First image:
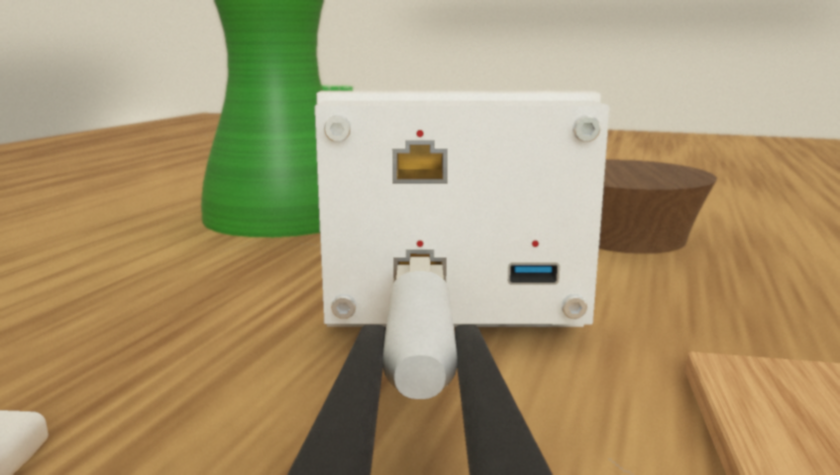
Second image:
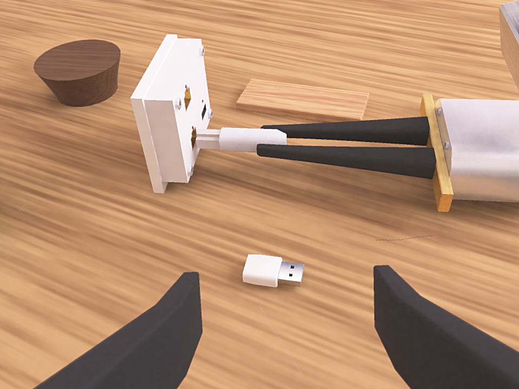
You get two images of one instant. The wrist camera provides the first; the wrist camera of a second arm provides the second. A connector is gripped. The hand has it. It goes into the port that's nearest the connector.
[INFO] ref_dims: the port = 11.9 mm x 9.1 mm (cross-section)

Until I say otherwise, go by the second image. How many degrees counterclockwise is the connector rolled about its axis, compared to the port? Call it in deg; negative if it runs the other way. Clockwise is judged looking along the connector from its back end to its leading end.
0

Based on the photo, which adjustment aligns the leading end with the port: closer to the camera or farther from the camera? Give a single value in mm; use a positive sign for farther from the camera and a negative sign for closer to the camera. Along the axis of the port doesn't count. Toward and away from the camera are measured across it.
0.0
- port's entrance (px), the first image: (419, 273)
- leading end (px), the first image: (420, 276)
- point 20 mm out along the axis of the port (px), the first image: (419, 301)
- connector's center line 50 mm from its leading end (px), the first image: (420, 363)
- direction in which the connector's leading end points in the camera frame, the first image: [0.00, -0.28, 0.96]
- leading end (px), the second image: (198, 138)
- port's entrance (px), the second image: (194, 138)
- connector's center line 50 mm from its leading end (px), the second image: (276, 141)
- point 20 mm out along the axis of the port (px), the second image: (225, 139)
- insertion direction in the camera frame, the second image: [-0.99, -0.05, 0.13]
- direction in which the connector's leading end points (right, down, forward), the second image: [-0.99, -0.05, 0.13]
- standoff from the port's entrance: 2.6 mm
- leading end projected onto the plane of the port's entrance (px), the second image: (194, 138)
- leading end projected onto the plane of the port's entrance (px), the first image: (420, 273)
